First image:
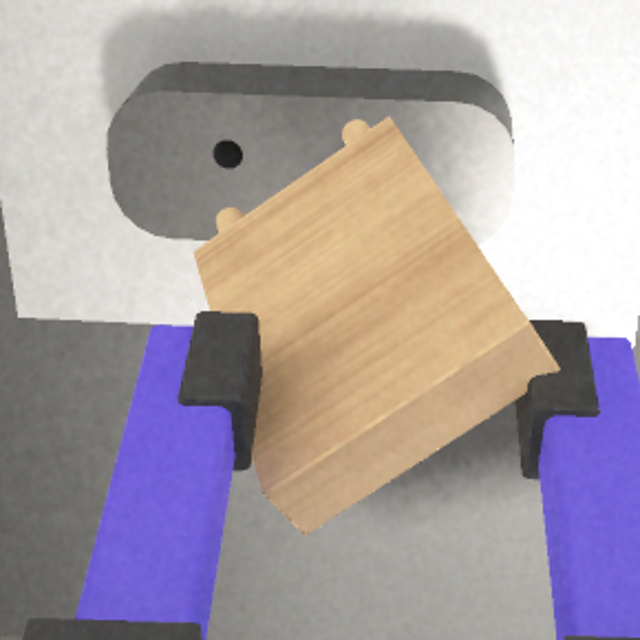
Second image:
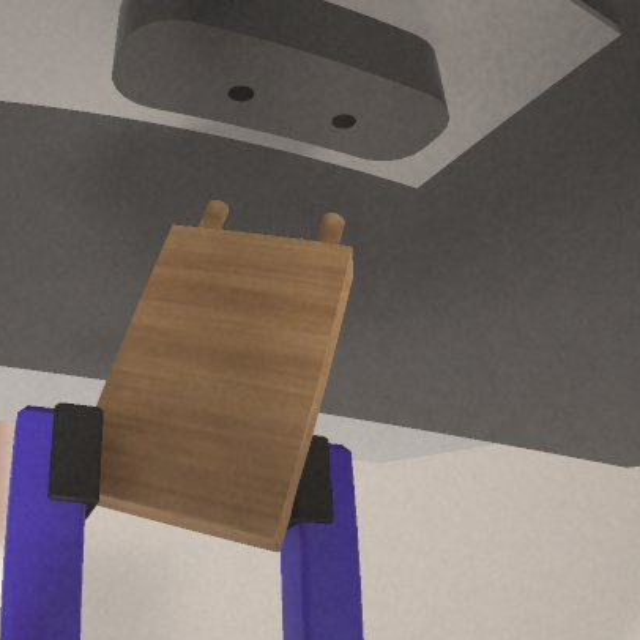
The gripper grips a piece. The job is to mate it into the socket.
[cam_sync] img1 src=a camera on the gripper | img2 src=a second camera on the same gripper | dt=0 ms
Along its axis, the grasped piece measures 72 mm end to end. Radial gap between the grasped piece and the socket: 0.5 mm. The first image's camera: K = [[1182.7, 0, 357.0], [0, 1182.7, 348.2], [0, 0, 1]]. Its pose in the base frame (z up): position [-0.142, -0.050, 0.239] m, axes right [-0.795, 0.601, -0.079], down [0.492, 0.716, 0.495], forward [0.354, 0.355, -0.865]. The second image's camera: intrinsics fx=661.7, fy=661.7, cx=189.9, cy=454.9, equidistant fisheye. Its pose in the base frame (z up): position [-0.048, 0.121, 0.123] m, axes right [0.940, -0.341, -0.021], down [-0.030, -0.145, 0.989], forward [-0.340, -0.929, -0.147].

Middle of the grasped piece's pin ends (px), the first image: x=291, y=175
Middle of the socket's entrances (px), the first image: x=295, y=157
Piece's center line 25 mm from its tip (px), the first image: x=325, y=246
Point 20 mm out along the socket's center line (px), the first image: x=281, y=196
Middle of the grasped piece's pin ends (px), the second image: x=275, y=211
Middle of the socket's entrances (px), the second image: x=294, y=107
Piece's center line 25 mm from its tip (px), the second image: x=245, y=299
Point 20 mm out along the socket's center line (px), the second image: x=298, y=177
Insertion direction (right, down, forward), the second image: [0.02, -0.99, 0.15]
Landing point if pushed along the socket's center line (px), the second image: x=271, y=119
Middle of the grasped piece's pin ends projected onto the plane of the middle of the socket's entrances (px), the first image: x=309, y=125

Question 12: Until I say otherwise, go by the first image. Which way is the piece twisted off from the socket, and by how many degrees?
Counterclockwise, 32°

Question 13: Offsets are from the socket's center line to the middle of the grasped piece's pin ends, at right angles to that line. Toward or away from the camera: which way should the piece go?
Away from the camera

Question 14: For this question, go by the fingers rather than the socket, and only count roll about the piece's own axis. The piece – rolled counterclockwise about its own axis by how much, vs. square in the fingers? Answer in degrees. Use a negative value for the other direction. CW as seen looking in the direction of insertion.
32
